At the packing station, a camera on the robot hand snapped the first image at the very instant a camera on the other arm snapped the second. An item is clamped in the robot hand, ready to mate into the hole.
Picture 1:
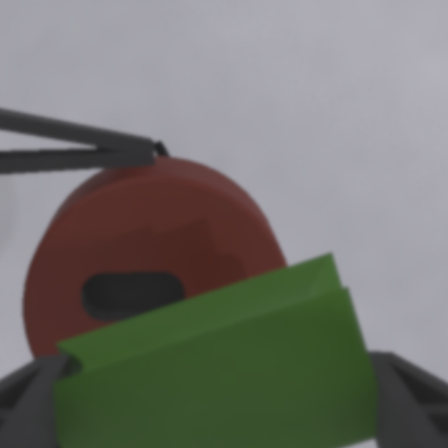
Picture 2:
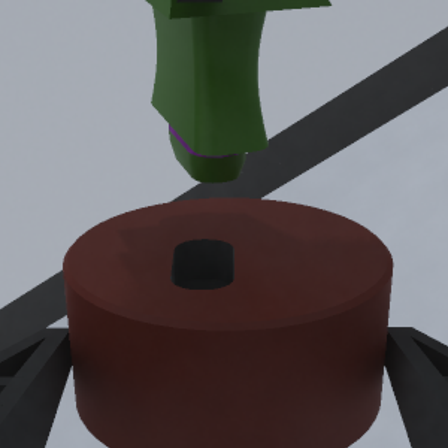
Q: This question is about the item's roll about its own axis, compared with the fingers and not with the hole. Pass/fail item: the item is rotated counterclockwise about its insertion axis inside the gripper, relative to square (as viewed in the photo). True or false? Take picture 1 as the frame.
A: True

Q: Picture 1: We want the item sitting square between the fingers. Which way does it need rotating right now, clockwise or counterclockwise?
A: It needs rotating clockwise, by 18°.

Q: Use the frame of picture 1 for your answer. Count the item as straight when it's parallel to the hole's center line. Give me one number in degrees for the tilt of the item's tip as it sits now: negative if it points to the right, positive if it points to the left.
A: -2°

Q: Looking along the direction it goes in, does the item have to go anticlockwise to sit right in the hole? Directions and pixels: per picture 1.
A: No

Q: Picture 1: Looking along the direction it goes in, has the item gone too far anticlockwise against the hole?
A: Yes

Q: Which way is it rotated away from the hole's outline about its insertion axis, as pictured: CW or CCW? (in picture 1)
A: CCW

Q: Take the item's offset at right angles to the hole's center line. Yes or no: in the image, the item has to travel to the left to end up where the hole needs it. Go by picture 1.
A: Yes
